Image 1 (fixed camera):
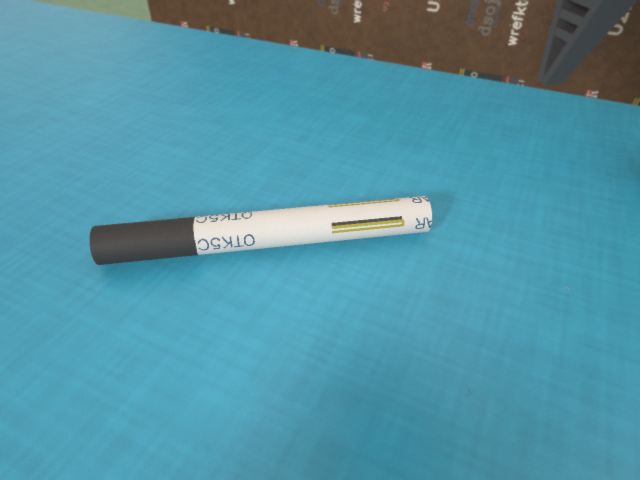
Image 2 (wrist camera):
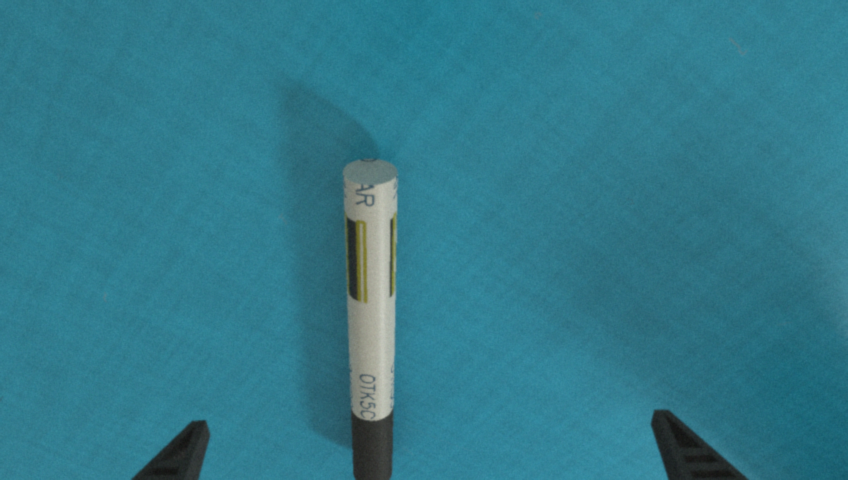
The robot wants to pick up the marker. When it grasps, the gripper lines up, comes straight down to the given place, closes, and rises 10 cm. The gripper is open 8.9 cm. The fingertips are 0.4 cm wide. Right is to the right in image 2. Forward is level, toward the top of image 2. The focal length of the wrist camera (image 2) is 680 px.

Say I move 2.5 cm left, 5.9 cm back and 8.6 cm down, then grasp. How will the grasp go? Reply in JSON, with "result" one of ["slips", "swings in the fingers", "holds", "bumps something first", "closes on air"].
{"result": "holds"}

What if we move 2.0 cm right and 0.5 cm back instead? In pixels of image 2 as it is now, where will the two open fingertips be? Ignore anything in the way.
(309, 443) and (743, 433)
